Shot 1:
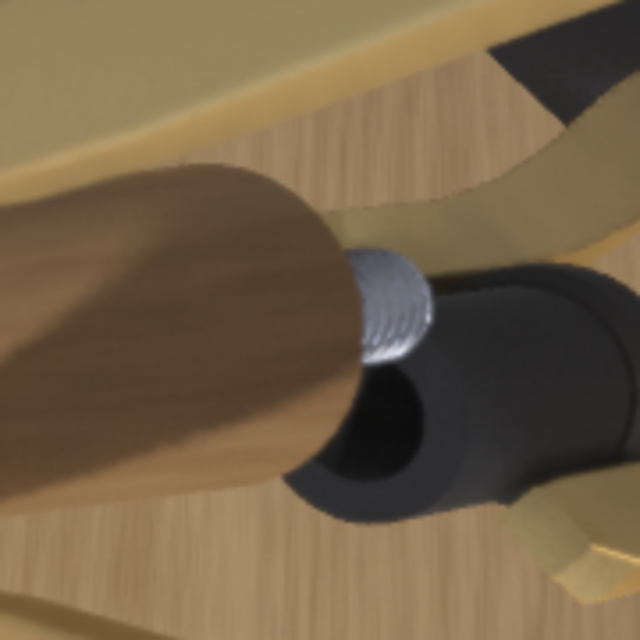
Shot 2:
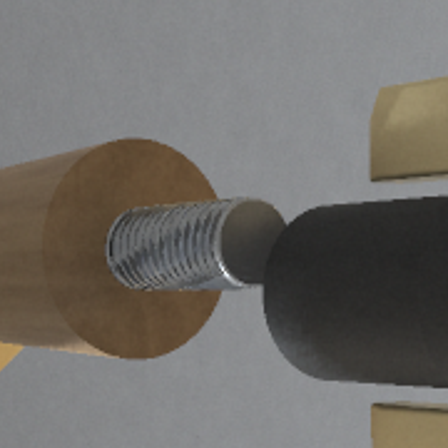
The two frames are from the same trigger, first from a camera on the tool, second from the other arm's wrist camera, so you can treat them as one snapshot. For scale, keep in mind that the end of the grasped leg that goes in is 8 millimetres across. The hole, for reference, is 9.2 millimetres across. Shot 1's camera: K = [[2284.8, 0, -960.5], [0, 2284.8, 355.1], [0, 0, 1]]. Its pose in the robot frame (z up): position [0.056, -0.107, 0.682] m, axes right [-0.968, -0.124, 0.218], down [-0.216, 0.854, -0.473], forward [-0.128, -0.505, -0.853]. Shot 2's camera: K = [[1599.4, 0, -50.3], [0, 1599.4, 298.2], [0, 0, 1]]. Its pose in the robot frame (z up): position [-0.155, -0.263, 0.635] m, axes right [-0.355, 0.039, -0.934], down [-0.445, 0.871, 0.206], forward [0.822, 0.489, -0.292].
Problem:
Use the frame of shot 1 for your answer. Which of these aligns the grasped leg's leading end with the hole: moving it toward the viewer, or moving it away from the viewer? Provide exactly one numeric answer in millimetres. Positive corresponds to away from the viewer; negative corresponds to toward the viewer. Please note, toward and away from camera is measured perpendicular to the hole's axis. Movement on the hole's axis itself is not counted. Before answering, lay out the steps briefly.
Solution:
Shot 1: tip at (376, 303), hole at (359, 417)
Shot 2: tip at (254, 242), hole at (333, 292)
Let g be the gap along the axis, d the offset away from shot 1's camera, and s the offset downward in shot 1
s ≈ -7.5 mm
In shot 1 it looks -2.6 mm out along the axis: 0.55 g + 0.84 d + 0.03 s = -2.6
In shot 2 it looks 6.4 mm out along the axis: 0.64 g - 0.65 d - 0.41 s = 6.4
Solving: g = 1.4 mm, d = -3.7 mm
Answer: 3.7

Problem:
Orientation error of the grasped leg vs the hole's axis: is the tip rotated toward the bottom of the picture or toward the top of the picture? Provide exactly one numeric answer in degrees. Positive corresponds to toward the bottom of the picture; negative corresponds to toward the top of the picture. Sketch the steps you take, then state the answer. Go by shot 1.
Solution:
Tip at (376, 303)
30 mm back along its center line: (79, 343)
If it were straight, that would be at (79, 343)
The difference has a component of 0.0 px toward the top of the picture
At about 16.21 px/mm, that's 0.0 / 16.21 = 0.0 mm
Its tail end leans asin(0.0 / 30) = 0° that way
Answer: 0

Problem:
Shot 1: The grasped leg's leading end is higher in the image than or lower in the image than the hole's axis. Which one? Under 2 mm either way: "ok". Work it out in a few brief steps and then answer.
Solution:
Tip at (376, 303), hole at (359, 417)
Gap along the axis ≈ 1.4 mm
Pushed straight in, it lands at (389, 301)
Its miss has a component of 109.6 px toward the top of the picture
Scale that way ≈ 14.63 px/mm
Offset = 109.6 / 14.63 = 7.5 mm
Answer: Higher
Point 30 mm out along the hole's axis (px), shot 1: (66, 467)
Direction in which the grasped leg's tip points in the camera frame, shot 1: [0.88, -0.09, 0.46]
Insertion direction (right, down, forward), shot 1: [0.88, -0.09, 0.46]
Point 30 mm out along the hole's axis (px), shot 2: (140, 294)
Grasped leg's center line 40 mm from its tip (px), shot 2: (24, 255)
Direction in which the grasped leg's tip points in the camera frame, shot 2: [0.45, 0.00, -0.90]
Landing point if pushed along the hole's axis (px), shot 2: (265, 242)

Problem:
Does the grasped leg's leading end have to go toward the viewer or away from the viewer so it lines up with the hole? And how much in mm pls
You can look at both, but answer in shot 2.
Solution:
Away, 7.1 mm

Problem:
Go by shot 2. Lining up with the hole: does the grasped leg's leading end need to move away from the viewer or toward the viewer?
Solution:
Away
